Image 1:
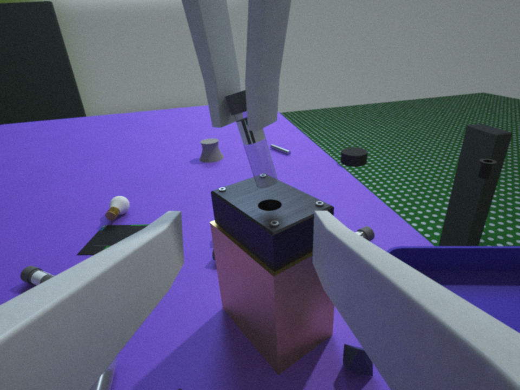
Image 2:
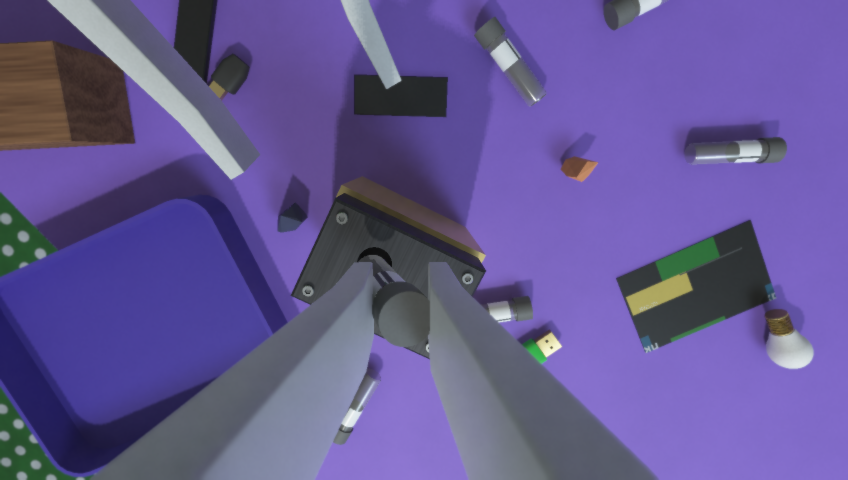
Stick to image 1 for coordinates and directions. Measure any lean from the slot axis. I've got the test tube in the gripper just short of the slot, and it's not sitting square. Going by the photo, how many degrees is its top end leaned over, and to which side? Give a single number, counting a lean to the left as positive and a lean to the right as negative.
14°

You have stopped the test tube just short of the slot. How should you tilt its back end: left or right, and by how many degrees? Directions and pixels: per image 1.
Right, 14°

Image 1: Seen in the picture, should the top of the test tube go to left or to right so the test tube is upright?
right

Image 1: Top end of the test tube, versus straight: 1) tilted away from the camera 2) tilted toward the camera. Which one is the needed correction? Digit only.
2

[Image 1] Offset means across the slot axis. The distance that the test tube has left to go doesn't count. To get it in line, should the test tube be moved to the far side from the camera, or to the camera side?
To the far side from the camera, 0.8 mm.

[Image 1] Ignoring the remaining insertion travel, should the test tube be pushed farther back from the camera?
Yes.

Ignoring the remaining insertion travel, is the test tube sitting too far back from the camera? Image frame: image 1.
No.
